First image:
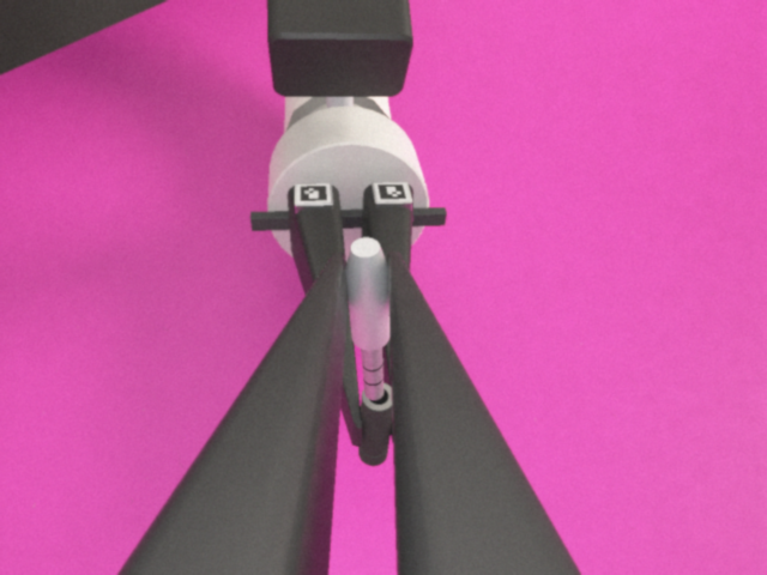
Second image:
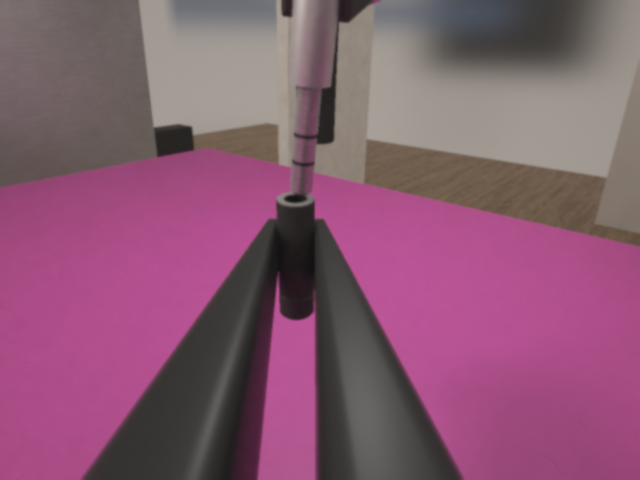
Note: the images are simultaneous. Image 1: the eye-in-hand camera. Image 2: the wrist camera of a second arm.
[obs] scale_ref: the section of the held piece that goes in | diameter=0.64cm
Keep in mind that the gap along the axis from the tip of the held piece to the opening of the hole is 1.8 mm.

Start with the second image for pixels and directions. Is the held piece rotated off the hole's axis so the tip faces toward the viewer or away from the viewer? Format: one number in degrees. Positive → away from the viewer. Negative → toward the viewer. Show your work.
If it were straight, the held piece would be seen about 68° from end-on
It's seen about 68° from end-on
Its tail end leans 68 - 68 = 0°
Final answer: 0
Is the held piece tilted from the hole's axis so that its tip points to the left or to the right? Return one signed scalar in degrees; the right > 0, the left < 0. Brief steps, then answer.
Tip at [300, 192]
30 mm back along its center line: [309, 83]
If it were straight, that would be at [300, 83]
The difference has a component of 9.4 px to the right
At about 3.92 px/mm, that's 9.4 / 3.92 = 2.4 mm
Its tail end leans asin(2.4 / 30) = 5° that way, so its tip points to the left
Final answer: -5
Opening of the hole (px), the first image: [378, 396]
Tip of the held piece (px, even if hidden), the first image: [374, 393]
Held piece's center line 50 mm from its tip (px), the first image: [367, 287]
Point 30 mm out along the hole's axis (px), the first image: [383, 338]
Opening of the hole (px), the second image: [295, 198]
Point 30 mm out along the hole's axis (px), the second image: [294, 90]
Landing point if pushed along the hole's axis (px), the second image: [300, 198]
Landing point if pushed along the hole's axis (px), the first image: [373, 396]
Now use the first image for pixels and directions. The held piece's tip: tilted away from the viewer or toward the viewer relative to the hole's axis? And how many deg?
0°
